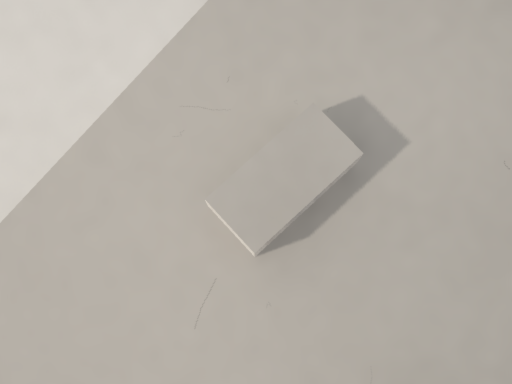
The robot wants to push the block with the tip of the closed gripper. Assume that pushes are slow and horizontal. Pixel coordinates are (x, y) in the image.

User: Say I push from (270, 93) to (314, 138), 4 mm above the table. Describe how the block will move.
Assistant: It slides, and turns clockwise by about 30° (seen from above).
